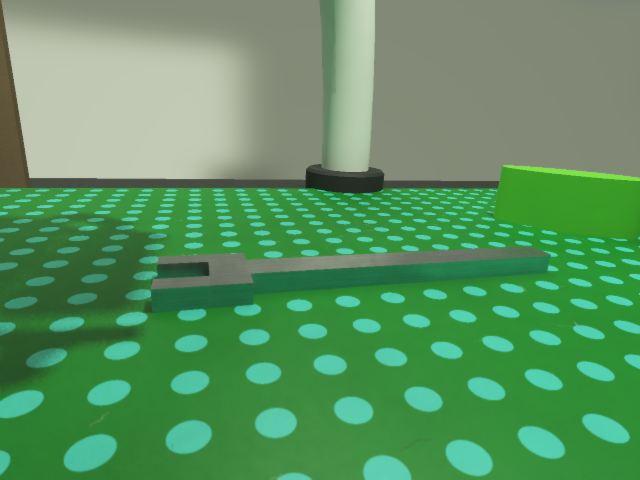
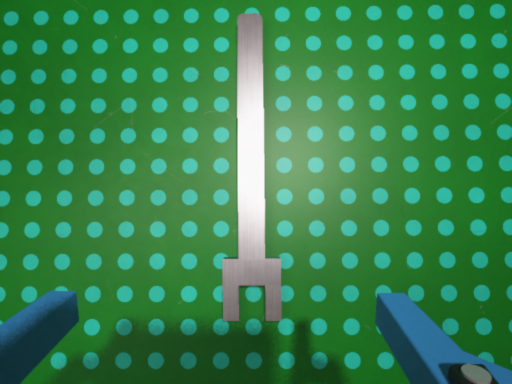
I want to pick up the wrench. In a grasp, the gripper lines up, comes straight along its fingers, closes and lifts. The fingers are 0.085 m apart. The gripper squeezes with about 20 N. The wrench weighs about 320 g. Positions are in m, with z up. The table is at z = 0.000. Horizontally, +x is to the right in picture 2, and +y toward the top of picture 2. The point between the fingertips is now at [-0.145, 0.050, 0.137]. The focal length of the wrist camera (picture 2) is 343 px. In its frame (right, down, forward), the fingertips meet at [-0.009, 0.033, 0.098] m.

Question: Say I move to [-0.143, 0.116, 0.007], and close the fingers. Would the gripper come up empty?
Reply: No.

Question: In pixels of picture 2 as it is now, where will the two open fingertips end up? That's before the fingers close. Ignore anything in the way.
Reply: [185, 157] and [311, 157]

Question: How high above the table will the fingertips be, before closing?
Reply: 0.007 m
